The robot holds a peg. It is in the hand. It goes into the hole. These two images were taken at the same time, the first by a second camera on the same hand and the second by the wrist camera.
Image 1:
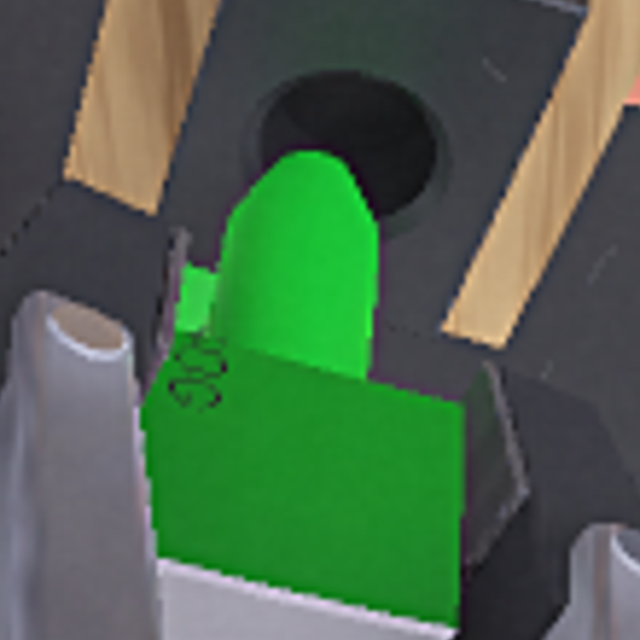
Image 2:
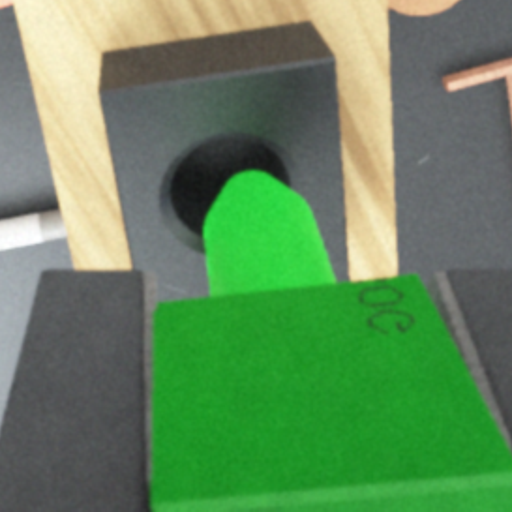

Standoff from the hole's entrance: 3.1 mm
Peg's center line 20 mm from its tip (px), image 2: [272, 290]

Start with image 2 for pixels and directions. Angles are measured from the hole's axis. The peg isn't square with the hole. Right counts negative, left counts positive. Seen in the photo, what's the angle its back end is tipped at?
2°
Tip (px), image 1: [311, 185]
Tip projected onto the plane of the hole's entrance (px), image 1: [314, 166]
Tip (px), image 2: [251, 196]
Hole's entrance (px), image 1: [345, 161]

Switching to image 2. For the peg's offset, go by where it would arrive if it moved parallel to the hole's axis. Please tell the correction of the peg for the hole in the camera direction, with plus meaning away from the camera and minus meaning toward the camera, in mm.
+1.3 mm

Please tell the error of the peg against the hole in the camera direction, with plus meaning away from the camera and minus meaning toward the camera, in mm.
-1.3 mm
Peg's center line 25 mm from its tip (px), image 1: [282, 374]
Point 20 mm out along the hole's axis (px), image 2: [253, 290]
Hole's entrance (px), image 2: [231, 197]

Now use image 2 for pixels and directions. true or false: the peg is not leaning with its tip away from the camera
false

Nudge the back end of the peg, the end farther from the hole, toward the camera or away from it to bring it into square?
Away from it
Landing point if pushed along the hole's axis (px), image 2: [248, 184]

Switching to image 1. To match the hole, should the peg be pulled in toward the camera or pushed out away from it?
Pulled in

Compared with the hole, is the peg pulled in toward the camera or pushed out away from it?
Pushed out
